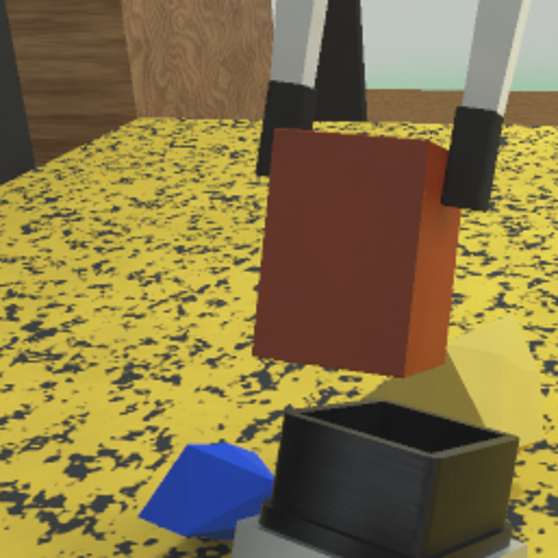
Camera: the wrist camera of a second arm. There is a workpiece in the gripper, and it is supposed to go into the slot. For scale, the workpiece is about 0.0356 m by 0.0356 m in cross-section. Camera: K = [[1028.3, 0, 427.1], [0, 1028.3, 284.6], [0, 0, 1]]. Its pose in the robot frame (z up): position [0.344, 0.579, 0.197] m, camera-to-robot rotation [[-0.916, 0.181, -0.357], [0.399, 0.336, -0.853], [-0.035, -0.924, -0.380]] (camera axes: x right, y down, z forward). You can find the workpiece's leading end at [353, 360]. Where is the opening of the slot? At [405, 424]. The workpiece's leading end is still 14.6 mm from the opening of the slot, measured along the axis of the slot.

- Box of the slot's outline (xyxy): [298, 401, 506, 453]
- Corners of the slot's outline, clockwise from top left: [298, 413], [384, 401], [506, 435], [431, 453]
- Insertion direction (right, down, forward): [-0.16, 0.98, 0.07]
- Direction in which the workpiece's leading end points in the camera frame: [-0.11, 0.99, 0.04]
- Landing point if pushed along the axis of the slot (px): [343, 421]
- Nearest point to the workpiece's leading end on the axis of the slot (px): [414, 366]
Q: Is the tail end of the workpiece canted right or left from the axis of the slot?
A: Left
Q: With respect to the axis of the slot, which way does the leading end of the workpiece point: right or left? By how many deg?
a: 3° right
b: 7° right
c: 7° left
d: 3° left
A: a
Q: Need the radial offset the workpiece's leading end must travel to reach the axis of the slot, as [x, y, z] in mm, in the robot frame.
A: [-15.6, -0.1, -5.1]
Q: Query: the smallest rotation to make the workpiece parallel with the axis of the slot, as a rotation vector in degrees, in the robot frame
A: [-3, -2, -1]
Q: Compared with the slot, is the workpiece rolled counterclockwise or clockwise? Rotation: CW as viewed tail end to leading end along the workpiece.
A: Counterclockwise
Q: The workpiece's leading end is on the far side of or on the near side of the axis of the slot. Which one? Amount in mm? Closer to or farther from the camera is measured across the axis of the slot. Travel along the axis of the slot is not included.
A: Unclear from this view: somewhere between 14.0 mm to the near side and 3.0 mm to the near side. I'd look again from closer, or from another side.
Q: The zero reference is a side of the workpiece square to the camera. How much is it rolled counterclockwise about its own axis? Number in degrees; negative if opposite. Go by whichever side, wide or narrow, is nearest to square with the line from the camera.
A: -19
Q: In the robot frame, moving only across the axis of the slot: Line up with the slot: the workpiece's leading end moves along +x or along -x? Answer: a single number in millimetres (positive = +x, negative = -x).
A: -15.6
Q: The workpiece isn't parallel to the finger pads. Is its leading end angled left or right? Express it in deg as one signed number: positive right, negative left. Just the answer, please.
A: 4
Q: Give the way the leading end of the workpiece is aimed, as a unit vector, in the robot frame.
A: [0.26, 0.26, -0.93]
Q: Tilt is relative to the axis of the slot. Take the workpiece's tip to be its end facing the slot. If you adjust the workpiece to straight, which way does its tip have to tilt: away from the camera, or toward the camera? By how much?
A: Away from the camera, 2 degrees
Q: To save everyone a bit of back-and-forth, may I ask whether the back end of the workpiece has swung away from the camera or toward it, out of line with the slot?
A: Away
